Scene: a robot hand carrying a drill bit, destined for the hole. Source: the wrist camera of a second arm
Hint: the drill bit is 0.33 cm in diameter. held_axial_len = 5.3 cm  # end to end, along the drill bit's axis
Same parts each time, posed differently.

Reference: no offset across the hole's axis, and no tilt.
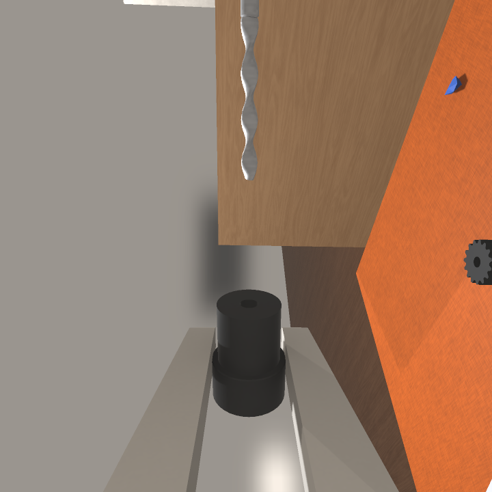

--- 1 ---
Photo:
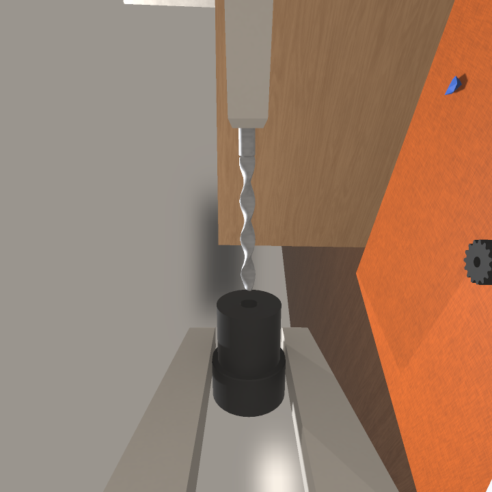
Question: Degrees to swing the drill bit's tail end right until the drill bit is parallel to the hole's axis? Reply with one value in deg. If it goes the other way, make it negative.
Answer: 1

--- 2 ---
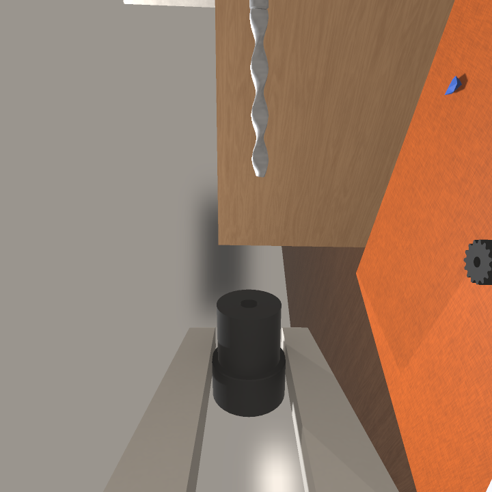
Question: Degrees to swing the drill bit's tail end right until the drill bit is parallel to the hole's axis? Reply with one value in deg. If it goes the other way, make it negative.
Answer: 1

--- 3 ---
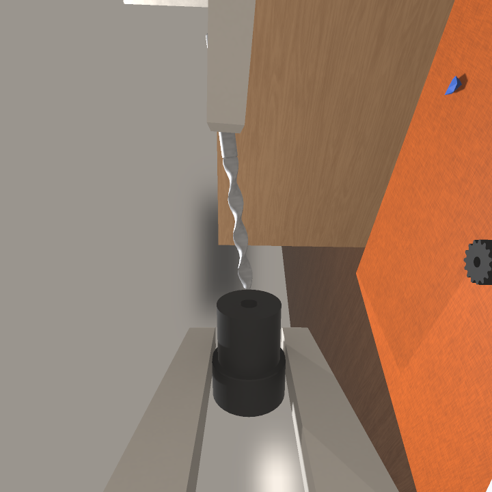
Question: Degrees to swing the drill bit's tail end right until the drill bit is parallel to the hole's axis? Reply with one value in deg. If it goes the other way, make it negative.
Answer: 7
